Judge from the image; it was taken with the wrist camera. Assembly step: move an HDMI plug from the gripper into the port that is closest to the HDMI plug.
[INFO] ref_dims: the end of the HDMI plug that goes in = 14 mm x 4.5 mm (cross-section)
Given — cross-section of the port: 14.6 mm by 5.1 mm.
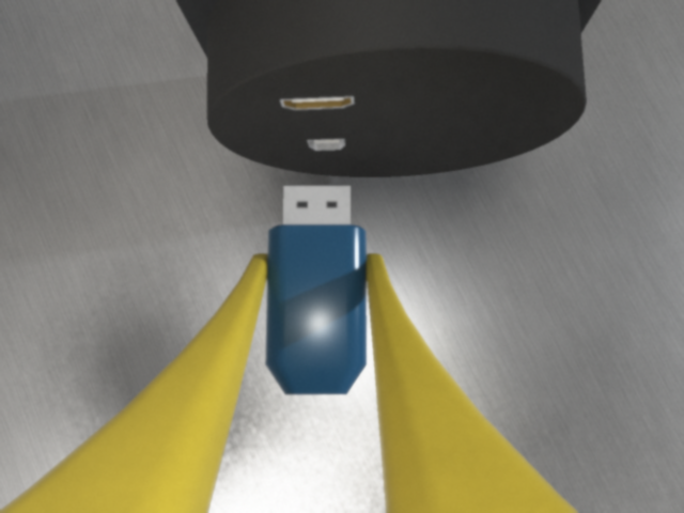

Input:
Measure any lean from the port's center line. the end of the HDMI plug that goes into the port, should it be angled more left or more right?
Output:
left
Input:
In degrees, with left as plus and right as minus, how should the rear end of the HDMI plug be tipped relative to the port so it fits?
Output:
-2°
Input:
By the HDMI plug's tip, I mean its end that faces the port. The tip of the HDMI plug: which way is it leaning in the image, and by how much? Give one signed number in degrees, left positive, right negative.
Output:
-2°
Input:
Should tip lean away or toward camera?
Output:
toward
